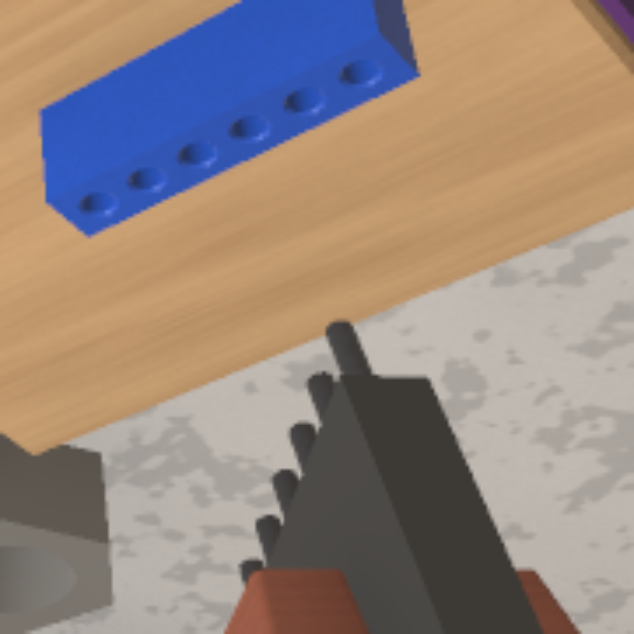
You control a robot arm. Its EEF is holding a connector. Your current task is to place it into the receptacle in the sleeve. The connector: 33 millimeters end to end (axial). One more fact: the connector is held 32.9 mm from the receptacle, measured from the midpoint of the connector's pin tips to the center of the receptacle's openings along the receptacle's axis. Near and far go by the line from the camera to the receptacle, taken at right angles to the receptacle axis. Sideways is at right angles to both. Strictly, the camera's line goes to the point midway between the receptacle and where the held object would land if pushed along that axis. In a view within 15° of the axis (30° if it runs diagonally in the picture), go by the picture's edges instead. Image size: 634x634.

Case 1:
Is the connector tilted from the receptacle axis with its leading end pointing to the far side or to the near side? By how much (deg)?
far side, 11.3°

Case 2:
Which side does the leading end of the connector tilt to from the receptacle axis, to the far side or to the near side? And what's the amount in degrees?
far side, 11.3°

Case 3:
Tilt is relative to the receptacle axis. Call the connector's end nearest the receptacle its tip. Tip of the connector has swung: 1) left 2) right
1

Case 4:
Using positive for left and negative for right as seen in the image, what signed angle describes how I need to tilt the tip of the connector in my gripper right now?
-7.2°

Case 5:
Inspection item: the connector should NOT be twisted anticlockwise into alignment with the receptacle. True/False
True

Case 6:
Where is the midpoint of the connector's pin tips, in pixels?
(293, 455)

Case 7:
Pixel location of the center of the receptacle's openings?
(223, 142)

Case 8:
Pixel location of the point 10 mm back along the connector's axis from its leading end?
(326, 547)

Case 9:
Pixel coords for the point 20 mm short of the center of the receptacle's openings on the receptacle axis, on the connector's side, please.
(250, 323)

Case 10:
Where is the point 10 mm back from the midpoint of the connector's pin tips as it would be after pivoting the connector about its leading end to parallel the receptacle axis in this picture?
(310, 565)

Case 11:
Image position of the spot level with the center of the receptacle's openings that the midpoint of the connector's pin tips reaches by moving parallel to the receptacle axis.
(244, 142)
